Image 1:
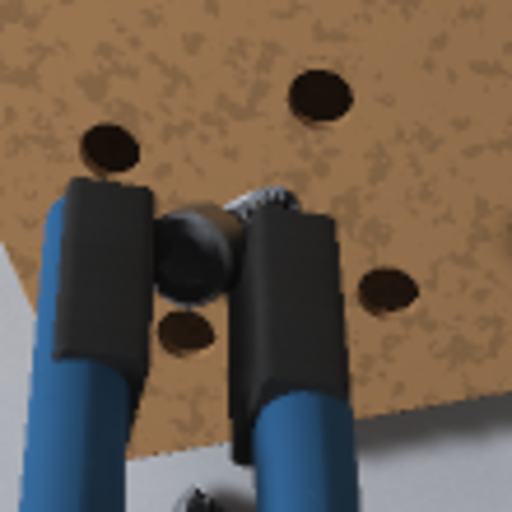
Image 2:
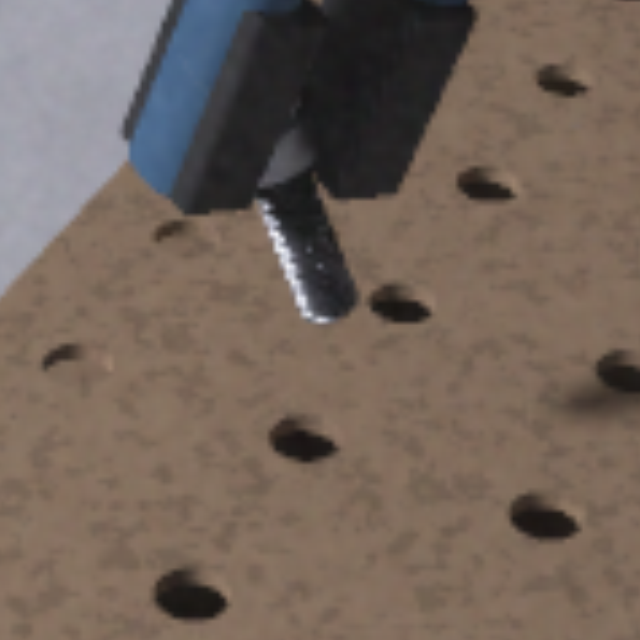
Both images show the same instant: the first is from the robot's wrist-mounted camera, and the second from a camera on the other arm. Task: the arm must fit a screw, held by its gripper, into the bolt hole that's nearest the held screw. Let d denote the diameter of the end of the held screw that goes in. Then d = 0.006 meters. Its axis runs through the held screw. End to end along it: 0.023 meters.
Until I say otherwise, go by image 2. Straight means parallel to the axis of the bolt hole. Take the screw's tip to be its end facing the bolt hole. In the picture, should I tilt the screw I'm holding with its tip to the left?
Yes

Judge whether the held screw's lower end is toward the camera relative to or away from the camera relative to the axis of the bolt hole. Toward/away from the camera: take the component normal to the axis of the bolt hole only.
Toward

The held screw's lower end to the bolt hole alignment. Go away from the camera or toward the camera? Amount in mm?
3.8 mm away

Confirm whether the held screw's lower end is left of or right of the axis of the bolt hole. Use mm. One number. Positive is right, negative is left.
1.7

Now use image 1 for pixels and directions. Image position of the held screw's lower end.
(276, 212)

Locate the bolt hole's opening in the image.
(320, 100)

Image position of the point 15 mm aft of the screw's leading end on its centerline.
(218, 242)

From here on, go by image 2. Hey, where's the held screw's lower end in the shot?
(331, 307)

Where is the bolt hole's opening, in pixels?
(304, 438)

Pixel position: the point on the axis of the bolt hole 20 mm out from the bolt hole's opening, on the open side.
(314, 278)

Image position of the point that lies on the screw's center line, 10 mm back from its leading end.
(299, 225)

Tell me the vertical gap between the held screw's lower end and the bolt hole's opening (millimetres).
19.4

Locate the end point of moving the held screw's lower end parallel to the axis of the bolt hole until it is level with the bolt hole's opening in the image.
(320, 463)

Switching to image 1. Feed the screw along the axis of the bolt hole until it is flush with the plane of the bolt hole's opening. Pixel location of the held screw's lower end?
(304, 129)
